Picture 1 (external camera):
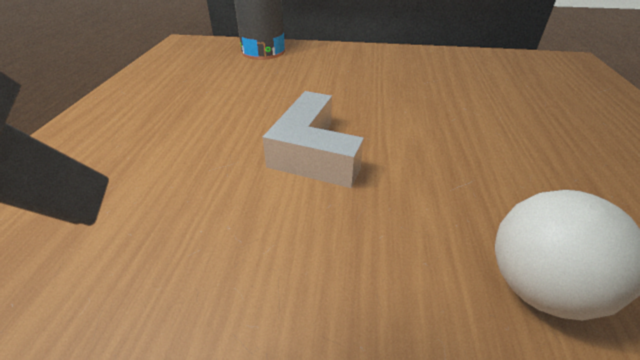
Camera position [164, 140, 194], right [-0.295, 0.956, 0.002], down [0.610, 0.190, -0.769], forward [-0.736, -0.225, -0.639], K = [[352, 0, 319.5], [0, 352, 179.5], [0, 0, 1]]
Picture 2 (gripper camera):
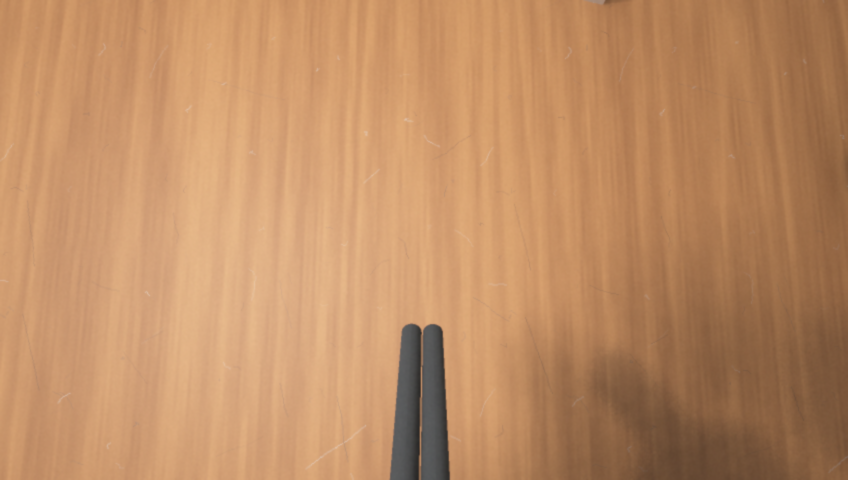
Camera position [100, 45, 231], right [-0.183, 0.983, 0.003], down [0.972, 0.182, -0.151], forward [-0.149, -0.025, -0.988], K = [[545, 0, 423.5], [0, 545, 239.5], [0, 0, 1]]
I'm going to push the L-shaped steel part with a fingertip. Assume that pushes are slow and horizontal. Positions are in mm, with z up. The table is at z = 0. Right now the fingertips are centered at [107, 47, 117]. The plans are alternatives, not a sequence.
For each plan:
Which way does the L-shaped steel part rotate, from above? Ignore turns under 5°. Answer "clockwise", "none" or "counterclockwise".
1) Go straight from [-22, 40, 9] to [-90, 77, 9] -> counterclockwise
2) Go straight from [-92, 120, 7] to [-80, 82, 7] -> clockwise
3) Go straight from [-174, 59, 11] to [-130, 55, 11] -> none
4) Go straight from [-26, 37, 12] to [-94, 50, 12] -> none
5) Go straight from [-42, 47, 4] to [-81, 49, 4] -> none
